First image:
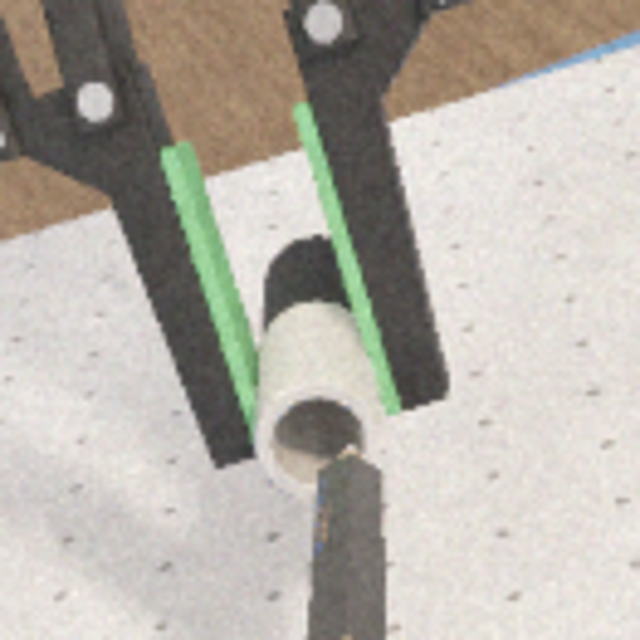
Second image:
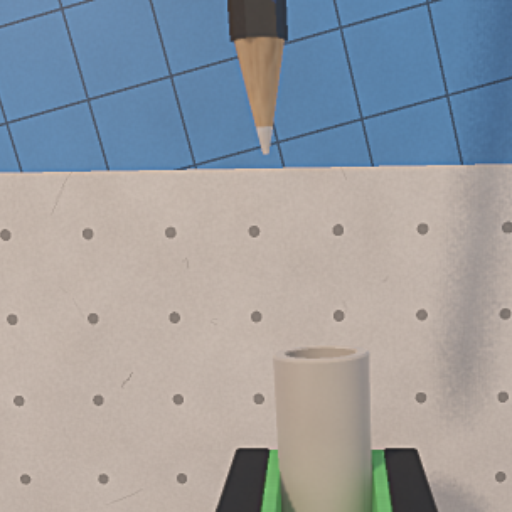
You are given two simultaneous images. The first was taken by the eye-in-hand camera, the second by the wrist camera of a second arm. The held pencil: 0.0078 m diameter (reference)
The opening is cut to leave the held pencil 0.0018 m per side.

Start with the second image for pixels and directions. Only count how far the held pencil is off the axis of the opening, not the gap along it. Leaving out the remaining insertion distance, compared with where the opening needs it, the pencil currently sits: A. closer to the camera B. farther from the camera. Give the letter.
A
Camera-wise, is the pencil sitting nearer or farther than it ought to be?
nearer
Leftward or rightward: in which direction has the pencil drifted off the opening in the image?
Leftward
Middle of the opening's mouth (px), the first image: (318, 443)
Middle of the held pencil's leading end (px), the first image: (350, 449)
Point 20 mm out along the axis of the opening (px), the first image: (318, 505)
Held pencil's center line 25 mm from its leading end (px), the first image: (349, 522)
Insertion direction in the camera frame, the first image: [0.01, -0.52, 0.86]
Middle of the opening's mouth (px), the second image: (320, 352)
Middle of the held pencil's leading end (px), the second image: (265, 154)
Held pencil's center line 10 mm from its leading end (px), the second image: (261, 75)
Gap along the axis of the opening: 0.0294 m
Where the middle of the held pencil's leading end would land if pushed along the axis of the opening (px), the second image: (277, 362)
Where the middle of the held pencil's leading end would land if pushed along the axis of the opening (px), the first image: (346, 362)
